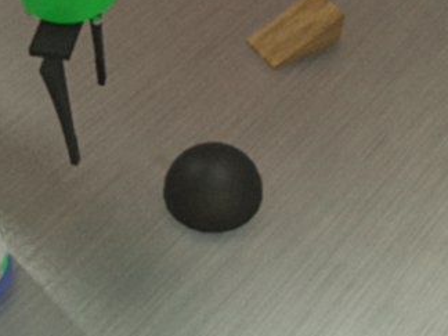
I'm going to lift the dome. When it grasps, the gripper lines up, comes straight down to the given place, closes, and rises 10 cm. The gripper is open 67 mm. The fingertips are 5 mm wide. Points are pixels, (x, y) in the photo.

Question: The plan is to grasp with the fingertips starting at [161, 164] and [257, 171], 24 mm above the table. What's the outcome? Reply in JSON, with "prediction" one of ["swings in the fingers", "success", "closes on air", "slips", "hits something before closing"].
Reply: {"prediction": "slips"}
